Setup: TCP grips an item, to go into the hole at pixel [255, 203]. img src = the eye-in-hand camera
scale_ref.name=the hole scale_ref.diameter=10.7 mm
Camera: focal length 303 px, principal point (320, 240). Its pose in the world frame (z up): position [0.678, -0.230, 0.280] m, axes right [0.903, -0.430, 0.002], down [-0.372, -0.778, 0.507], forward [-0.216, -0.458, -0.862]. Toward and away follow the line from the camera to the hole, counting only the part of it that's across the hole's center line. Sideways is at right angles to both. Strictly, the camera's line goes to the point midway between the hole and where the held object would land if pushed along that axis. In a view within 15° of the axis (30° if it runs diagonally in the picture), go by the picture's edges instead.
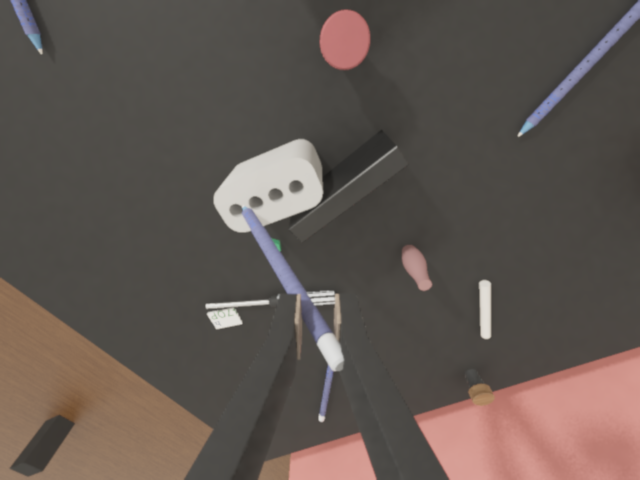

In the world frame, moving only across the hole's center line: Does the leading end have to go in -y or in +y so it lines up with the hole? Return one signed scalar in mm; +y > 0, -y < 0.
-2.7

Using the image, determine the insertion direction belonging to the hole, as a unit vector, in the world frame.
[0.00, 0.00, -1.00]

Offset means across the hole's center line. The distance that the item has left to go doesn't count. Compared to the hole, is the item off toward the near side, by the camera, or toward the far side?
Toward the far side, 5.1 mm.

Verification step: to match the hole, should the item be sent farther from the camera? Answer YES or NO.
NO

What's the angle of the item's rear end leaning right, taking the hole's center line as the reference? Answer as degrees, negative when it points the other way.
26

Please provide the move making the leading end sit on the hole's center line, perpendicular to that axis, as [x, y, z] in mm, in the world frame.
[8.1, -2.7, 0.0]

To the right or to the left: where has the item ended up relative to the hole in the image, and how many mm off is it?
To the left, 6.9 mm

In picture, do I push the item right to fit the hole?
Yes

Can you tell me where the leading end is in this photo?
(243, 205)

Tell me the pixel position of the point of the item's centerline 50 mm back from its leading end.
(266, 244)

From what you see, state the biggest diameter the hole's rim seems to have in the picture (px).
16 px

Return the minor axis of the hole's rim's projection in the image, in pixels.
13 px

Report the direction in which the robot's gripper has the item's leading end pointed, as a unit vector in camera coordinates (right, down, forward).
[-0.46, -0.53, 0.72]

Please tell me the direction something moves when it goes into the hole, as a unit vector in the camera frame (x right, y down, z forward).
[0.00, -0.51, 0.86]

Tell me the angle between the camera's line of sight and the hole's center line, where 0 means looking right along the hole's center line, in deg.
26°

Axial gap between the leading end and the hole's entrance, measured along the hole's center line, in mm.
2.3 mm

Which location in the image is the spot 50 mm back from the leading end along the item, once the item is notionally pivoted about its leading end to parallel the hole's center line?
(223, 242)

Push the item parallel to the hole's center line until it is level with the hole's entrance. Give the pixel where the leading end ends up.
(244, 204)

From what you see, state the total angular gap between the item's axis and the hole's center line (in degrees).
28°
